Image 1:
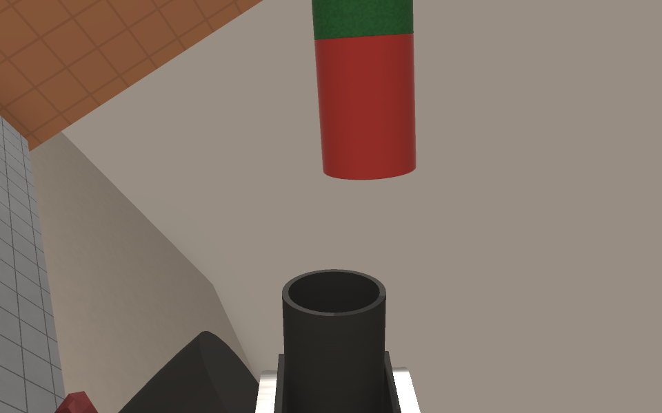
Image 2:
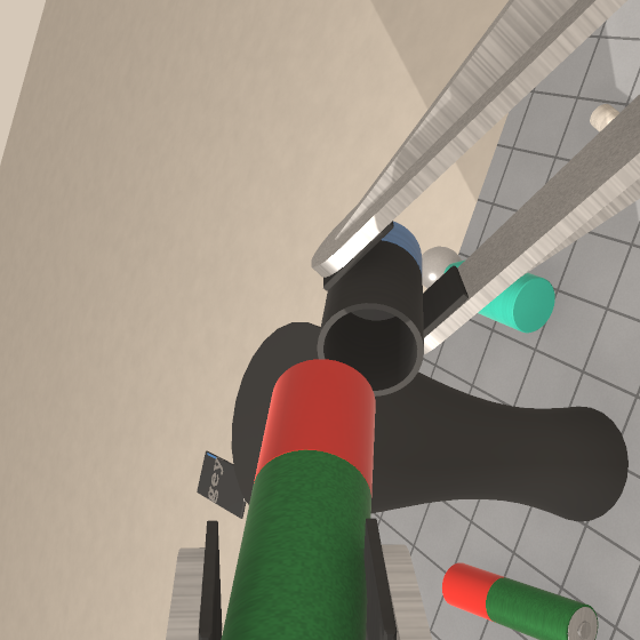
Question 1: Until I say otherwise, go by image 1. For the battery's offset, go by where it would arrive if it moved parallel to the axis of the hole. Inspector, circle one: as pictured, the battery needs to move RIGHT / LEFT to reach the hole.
Left

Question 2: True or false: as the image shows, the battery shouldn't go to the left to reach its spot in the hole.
False

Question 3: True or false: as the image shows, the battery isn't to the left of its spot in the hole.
True

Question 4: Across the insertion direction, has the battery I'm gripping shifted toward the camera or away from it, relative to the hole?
It has shifted away from the camera.

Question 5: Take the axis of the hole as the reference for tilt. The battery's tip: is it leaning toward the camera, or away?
toward

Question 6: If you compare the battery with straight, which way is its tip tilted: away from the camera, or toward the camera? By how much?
Toward the camera, 2 degrees

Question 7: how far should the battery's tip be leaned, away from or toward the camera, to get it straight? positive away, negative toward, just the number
+2°

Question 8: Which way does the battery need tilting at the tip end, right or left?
Left
